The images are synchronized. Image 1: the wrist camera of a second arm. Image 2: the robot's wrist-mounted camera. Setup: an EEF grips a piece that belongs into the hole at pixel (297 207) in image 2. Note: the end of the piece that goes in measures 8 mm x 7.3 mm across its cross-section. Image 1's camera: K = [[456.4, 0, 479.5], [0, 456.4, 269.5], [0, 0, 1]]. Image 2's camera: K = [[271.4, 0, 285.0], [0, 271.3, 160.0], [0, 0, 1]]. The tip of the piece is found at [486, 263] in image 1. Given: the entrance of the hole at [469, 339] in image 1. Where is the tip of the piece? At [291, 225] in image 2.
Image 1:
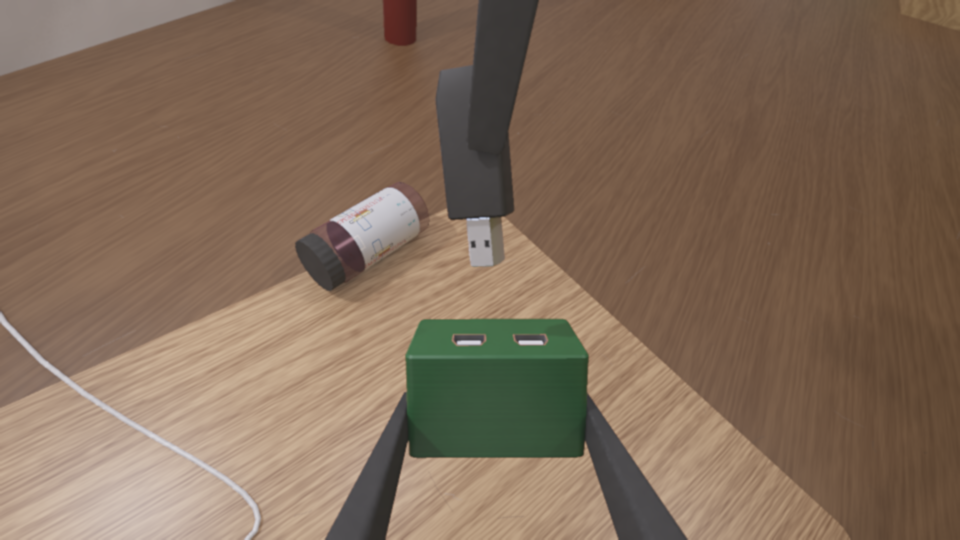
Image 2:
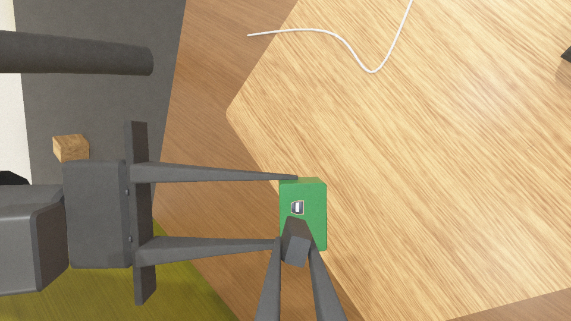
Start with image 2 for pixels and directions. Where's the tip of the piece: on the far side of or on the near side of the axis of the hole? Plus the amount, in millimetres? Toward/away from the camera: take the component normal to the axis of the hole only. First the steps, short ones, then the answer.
Image 2: tip at [291, 225], hole at [297, 207]
Image 1: tip at [486, 263], hole at [469, 339]
Let g be the gap along the axis, d the offset away from image 2's camera, and s the offset to the right in image 2
s ≈ -6.2 mm
In image 2 it looks 8.7 mm out along the axis: 0.27 g + 0.96 d + 0.06 s = 8.7
In image 1 it looks 19.1 mm out along the axis: 0.94 g + 0.07 d + 0.33 s = 19.1
Solving: g = 22.3 mm, d = 3.2 mm
=> Far side, 3.2 mm

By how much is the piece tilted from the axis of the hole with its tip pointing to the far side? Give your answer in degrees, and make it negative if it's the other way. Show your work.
Tip at [291, 225]
30 mm back along its center line: [295, 240]
If it were straight, that would be at [296, 246]
The difference has a component of 5.5 px to the near side
At about 2.05 px/mm, that's 5.5 / 2.05 = 2.7 mm
Its back end leans asin(2.7 / 30) = 5° that way, so its tip points to the far side
=> 5

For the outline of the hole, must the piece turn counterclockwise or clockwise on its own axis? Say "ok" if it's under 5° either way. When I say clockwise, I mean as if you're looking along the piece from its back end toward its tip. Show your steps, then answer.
Across its tip, its midline runs from [285, 223] to [297, 227]
Matched to the hole, that would run from [285, 225] to [298, 225]
So it's rolled about 17° clockwise
=> Counterclockwise
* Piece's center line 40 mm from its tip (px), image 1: [471, 97]
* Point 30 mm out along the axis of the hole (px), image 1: [468, 230]
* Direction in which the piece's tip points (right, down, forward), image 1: [0.09, 0.97, 0.21]
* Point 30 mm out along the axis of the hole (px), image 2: [302, 221]
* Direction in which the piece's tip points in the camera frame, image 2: [-0.03, 0.00, 1.00]
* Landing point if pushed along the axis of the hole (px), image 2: [289, 214]
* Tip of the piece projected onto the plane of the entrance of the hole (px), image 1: [486, 346]
